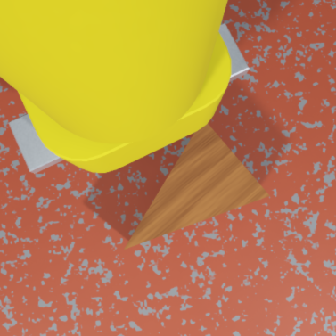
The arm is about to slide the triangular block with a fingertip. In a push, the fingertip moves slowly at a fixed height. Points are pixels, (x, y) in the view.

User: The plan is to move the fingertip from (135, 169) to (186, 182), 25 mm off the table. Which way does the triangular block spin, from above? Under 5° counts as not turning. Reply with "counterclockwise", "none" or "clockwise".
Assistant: none
